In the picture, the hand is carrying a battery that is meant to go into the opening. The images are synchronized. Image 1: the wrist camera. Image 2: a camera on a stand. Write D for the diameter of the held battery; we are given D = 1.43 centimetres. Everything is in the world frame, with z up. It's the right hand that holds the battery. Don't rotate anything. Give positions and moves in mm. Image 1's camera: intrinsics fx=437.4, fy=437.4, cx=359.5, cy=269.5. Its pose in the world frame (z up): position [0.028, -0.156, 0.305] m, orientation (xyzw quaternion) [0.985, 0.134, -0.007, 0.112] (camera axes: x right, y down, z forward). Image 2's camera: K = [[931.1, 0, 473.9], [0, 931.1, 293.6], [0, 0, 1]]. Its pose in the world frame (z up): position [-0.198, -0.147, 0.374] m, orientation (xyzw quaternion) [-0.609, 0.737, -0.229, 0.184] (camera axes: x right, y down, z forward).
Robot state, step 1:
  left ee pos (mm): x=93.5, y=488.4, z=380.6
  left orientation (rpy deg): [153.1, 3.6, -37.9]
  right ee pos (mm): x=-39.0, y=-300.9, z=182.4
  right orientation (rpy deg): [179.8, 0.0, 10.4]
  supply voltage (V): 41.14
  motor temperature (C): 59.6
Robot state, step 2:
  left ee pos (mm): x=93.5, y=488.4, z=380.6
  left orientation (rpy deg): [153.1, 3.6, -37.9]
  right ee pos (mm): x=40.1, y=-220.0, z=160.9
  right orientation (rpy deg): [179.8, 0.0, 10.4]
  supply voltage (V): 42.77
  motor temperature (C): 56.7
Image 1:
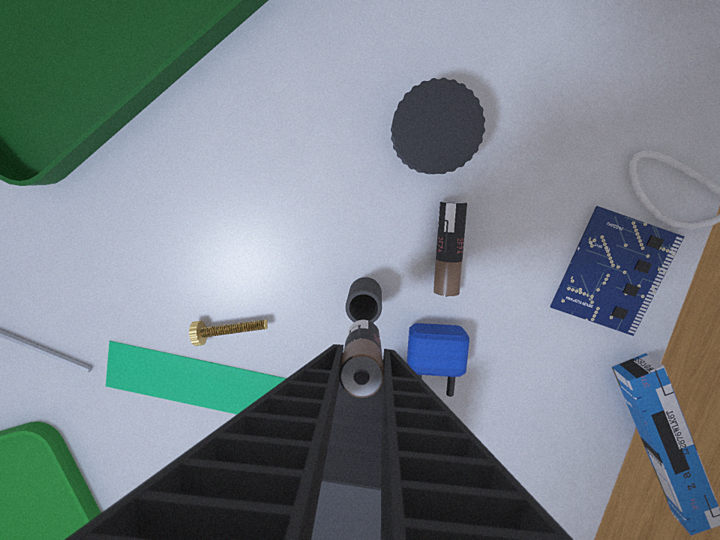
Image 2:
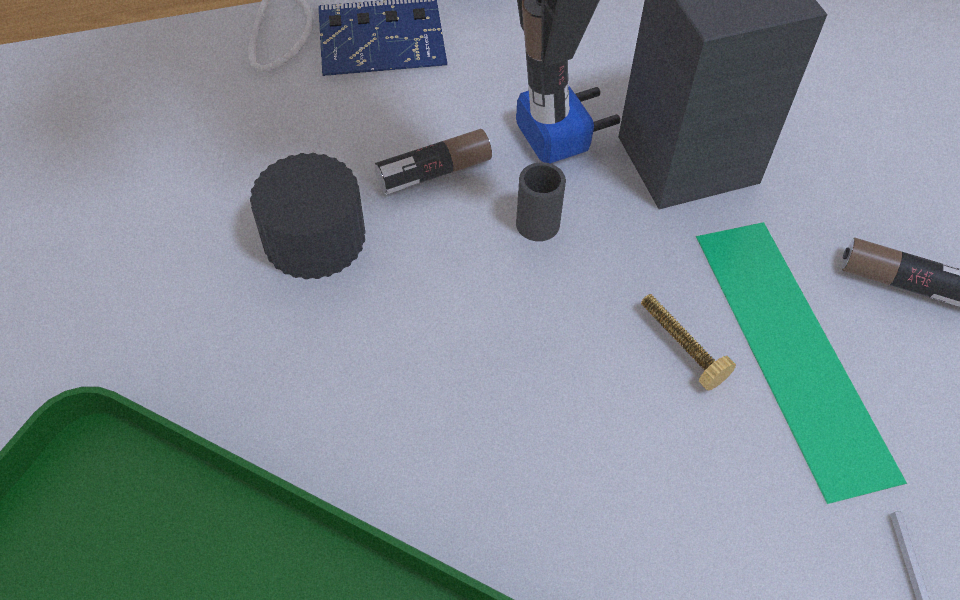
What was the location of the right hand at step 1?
x=-39.0, y=-300.9, z=182.4
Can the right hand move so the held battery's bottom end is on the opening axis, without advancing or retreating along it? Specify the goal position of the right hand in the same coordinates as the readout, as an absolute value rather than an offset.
x=38.6, y=-219.4, z=160.9
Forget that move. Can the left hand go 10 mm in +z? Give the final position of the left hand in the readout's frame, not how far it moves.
x=93.5, y=488.4, z=390.6
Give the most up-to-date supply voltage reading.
42.77 V
